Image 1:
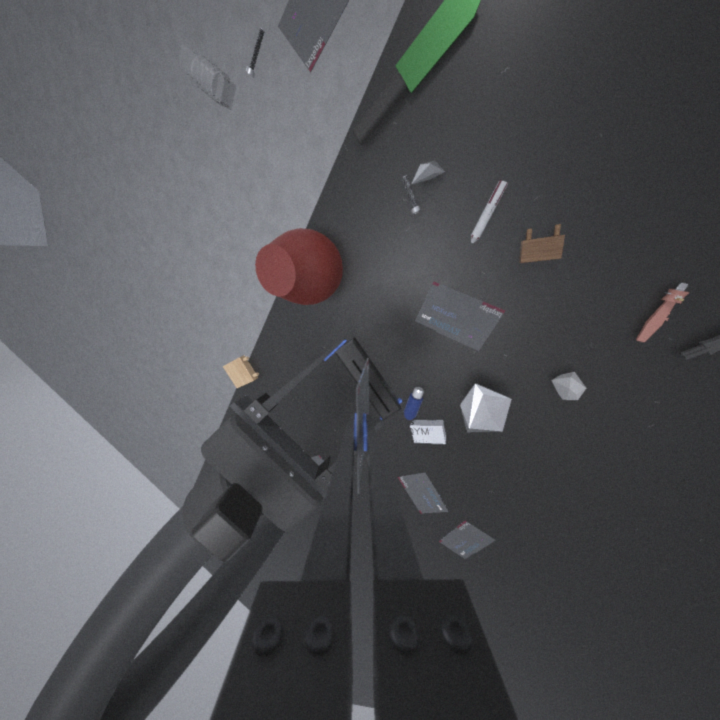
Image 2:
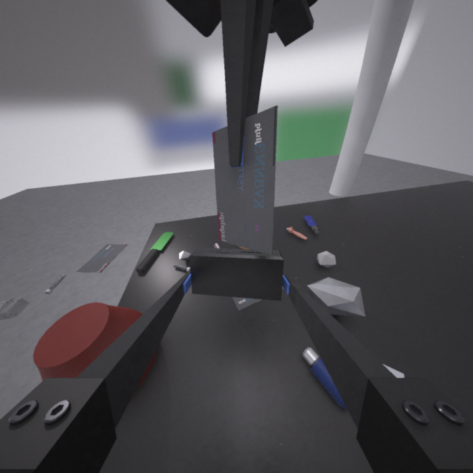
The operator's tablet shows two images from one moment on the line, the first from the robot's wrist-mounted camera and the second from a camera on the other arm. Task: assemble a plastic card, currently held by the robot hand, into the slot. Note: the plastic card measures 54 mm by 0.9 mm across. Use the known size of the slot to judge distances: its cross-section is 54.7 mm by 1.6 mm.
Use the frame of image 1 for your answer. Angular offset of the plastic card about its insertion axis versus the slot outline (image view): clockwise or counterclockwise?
clockwise
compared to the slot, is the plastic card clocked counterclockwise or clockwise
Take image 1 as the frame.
clockwise
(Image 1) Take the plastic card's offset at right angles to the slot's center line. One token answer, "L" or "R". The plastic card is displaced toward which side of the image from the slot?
L
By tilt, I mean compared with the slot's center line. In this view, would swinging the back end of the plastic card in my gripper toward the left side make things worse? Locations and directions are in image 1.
Yes
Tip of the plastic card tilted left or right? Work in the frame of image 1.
Right
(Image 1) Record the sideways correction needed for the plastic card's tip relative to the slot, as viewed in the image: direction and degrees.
Left, 4°
